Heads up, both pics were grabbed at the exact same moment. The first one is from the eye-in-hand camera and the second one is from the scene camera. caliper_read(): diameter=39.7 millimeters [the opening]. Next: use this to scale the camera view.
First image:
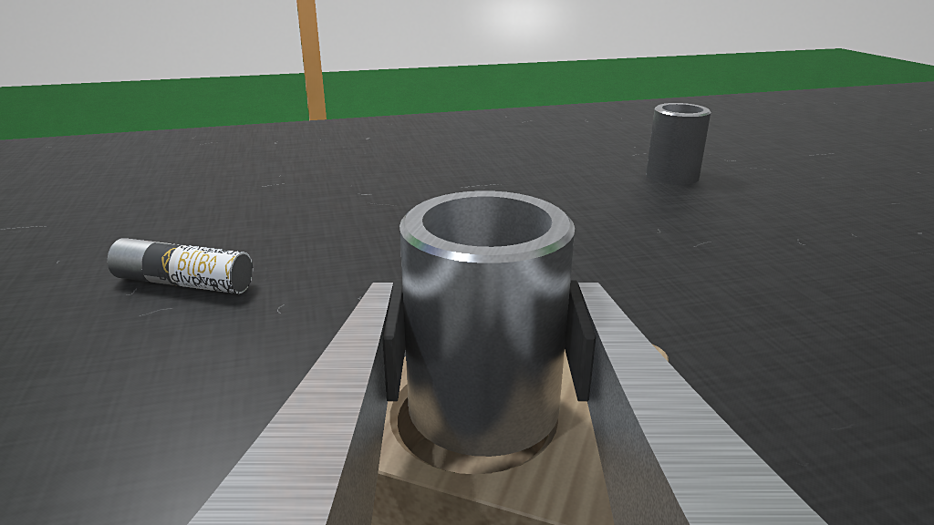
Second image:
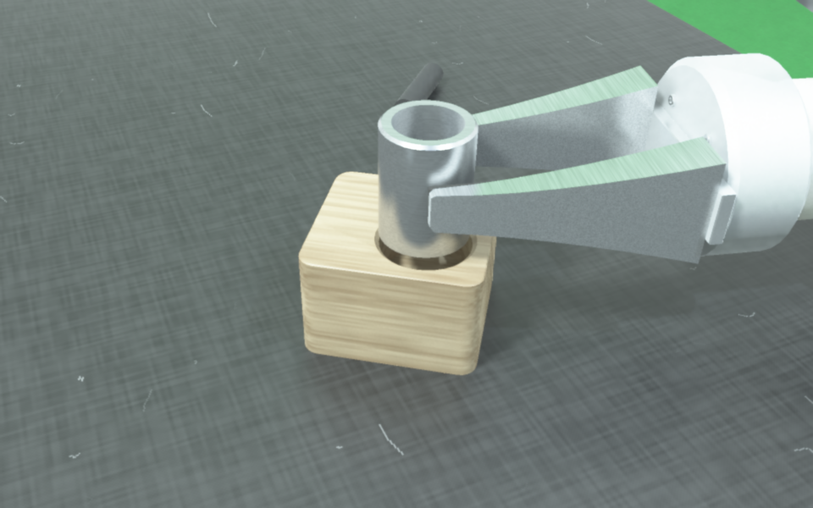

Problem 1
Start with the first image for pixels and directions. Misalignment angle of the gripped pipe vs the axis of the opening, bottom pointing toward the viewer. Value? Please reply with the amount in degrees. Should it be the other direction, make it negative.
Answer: 0
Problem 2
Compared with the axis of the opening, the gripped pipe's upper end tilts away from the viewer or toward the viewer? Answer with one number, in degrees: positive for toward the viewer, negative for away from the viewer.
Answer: 0
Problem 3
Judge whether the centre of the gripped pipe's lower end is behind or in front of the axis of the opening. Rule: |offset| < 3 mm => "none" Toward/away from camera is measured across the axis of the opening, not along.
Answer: none
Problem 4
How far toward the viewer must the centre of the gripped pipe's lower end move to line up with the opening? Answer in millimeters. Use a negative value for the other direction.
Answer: 0.4
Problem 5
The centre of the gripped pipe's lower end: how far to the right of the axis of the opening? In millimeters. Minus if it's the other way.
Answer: 2.5
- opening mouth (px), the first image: (473, 412)
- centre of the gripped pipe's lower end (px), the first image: (483, 402)
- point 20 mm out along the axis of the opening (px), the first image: (474, 347)
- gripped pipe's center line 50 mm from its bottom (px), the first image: (486, 223)
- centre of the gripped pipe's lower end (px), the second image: (424, 229)
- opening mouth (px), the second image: (425, 238)
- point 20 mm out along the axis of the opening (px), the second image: (427, 199)
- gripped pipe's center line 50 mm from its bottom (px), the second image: (428, 124)
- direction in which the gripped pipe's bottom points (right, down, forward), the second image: [-0.02, 0.80, 0.60]
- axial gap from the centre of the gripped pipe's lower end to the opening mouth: 2.8 mm
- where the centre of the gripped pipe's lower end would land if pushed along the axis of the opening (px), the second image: (424, 235)
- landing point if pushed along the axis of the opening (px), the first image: (483, 411)
